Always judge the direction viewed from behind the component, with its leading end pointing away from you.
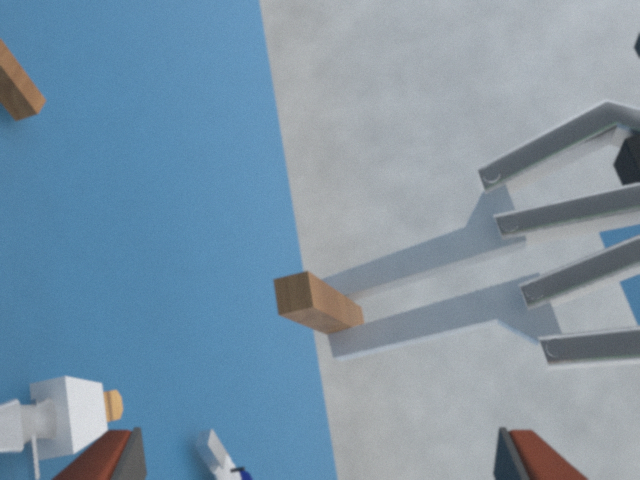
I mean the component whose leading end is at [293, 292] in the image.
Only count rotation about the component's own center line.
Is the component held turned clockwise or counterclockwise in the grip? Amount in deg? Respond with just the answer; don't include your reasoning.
4° counterclockwise

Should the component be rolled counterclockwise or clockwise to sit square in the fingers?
clockwise
